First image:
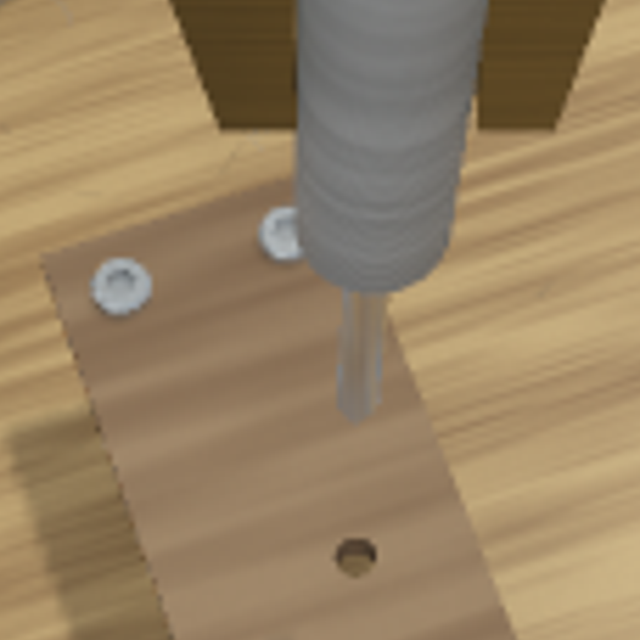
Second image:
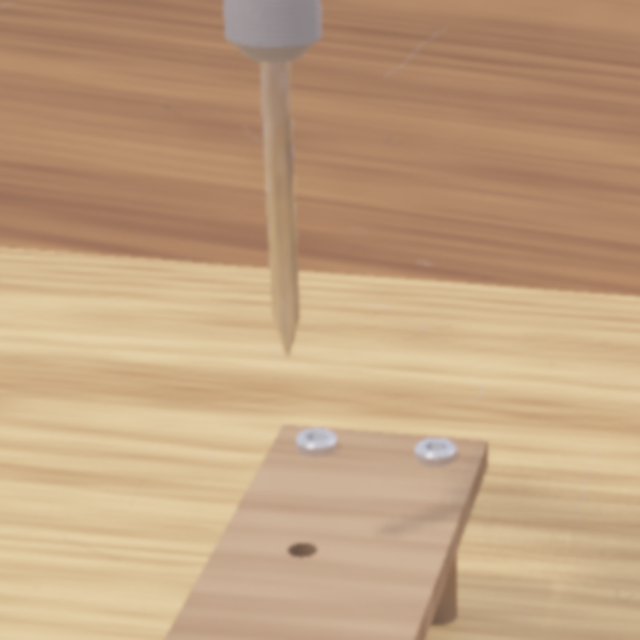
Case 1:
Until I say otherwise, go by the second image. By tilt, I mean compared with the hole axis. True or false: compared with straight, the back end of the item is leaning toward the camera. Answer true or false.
false

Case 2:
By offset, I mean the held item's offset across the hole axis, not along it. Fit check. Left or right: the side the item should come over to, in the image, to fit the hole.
Right

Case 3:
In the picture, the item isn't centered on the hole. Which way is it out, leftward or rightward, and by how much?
Leftward, 0.6 mm
